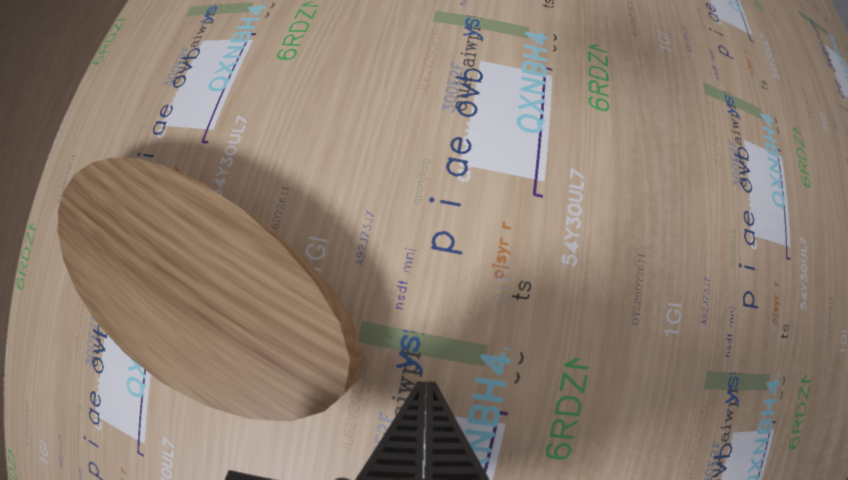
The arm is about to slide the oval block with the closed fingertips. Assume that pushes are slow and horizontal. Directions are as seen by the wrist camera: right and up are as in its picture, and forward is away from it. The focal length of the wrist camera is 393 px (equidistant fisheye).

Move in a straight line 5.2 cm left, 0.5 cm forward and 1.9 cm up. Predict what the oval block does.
It slides along with almost no turn.

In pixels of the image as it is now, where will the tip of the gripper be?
(281, 326)
